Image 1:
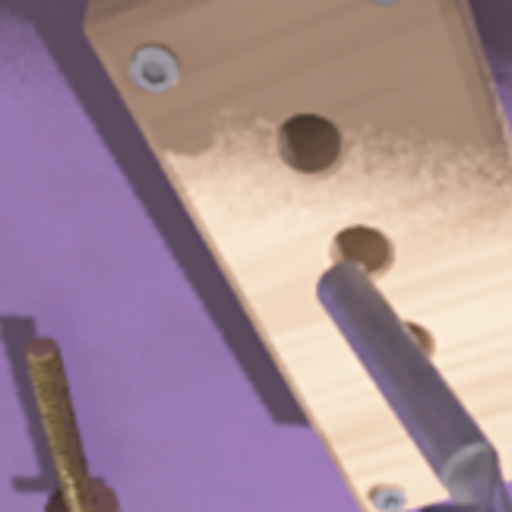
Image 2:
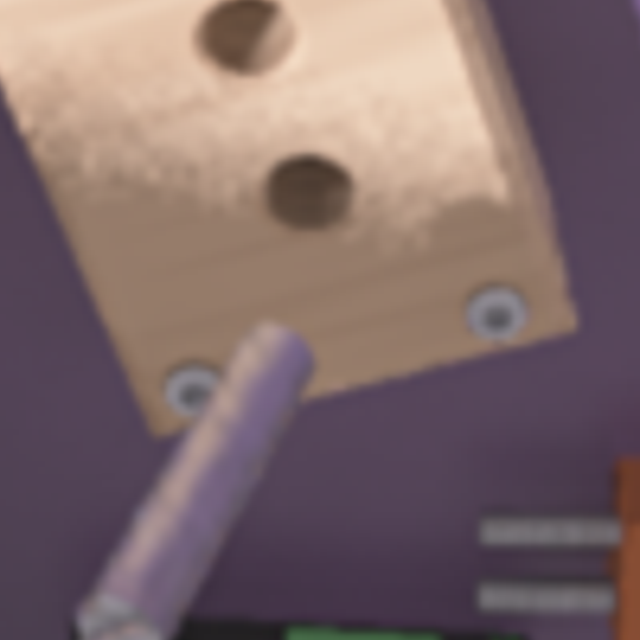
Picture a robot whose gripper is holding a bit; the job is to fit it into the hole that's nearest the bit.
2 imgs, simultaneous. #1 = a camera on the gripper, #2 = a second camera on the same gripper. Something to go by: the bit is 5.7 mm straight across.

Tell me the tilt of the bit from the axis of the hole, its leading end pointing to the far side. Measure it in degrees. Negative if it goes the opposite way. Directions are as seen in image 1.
+2
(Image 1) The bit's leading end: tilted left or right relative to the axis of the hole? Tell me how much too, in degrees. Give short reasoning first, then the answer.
Leading end at (339, 282)
30 mm back along its center line: (472, 472)
If it were straight, that would be at (346, 500)
The difference has a component of 127.2 px right
At about 11.71 px/mm, that's 127.2 / 11.71 = 10.9 mm
Its back end leans asin(10.9 / 30) = 21° that way, so its leading end points left
Answer: 21° left
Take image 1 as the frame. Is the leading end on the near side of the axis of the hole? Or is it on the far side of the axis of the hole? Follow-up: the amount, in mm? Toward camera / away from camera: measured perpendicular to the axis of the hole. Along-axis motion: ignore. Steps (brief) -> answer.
Image 1: leading end at (339, 282), hole at (308, 147)
Image 2: leading end at (280, 352), hole at (309, 198)
Let g be the gap along the axis, d the offset away from image 1's camera, and s the offset to the right in image 1
s ≈ 3.0 mm
In image 1 it looks 12.8 mm out along the axis: 0.52 g + 0.85 d - 0.02 s = 12.8
In image 2 it looks 10.8 mm out along the axis: 0.57 g - 0.82 d - 0.1 s = 10.8
Solving: g = 21.9 mm, d = 1.7 mm
Answer: 1.7 mm to the far side
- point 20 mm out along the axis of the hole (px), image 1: (309, 256)
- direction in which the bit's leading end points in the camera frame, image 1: [-0.41, -0.68, 0.61]
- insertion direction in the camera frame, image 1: [-0.05, -0.76, 0.65]
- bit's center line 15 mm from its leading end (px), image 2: (204, 485)
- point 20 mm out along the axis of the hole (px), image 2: (319, 356)
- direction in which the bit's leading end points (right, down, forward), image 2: [0.41, -0.42, 0.81]
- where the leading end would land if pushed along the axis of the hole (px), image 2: (273, 178)
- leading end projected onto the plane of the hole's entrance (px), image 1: (335, 161)
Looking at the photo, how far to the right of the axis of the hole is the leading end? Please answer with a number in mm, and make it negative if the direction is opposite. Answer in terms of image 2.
-2.8
